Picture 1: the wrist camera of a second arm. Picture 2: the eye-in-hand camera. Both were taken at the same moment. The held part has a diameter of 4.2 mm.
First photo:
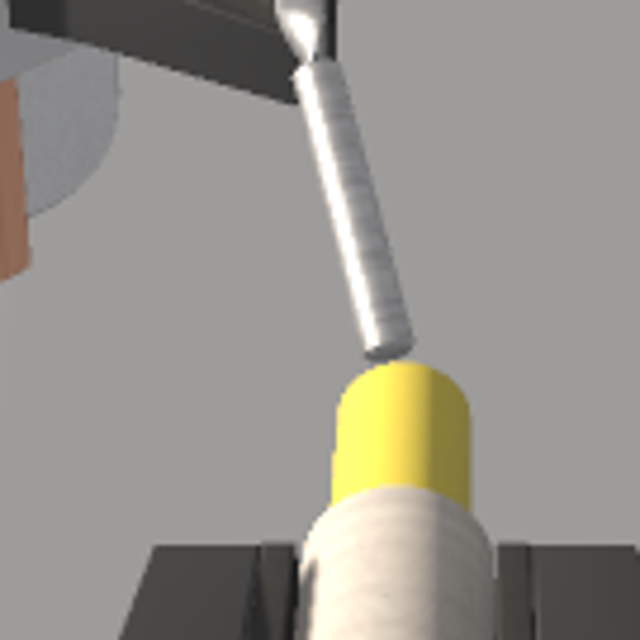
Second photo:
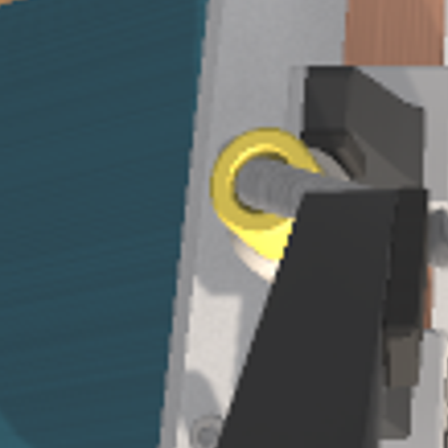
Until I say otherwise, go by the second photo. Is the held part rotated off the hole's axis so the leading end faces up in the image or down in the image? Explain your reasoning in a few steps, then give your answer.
Leading end at (255, 181)
30 mm back along its center line: (431, 235)
If it were straight, that would be at (183, 104)
The difference has a component of 112.8 px down in the image
At about 13.92 px/mm, that's 112.8 / 13.92 = 8.1 mm
Its rear end leans asin(8.1 / 30) = 16° that way, so its leading end points up in the image
Answer: up

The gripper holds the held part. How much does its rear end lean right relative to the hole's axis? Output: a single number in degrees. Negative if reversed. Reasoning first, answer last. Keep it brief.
Leading end at (255, 181)
30 mm back along its center line: (431, 235)
If it were straight, that would be at (183, 104)
The difference has a component of 241.3 px right
At about 13.4 px/mm, that's 241.3 / 13.4 = 18.0 mm
Its rear end leans asin(18.0 / 30) = 37° that way, so its leading end points left
Answer: 37
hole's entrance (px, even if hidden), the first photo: (404, 414)
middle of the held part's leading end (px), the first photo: (390, 354)
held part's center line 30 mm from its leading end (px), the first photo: (302, 16)
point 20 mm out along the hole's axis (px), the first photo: (411, 267)
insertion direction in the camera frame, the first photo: [0.01, 0.38, -0.92]
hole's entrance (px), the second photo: (261, 180)
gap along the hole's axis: 6.5 mm
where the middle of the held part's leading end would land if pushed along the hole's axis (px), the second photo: (268, 195)
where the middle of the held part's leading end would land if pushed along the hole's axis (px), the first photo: (387, 406)

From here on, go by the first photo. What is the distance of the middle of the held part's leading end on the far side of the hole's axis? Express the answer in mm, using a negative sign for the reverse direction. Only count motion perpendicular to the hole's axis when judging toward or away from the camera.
-0.7

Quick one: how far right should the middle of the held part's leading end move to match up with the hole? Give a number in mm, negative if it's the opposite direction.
1.3

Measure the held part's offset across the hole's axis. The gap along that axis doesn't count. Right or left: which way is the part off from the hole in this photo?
It's off to the left.
